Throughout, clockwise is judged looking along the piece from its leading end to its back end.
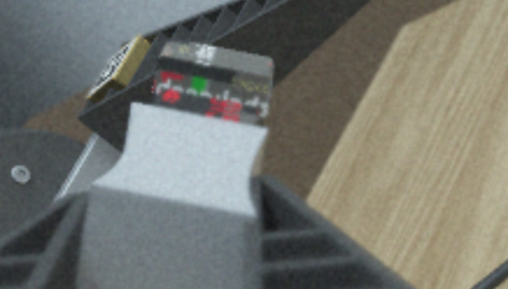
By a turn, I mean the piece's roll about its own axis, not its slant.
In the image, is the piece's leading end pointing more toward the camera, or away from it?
away

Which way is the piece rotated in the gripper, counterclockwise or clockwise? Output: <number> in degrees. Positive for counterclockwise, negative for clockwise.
16.2

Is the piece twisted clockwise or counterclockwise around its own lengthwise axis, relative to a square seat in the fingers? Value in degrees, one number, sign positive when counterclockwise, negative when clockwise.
16.2
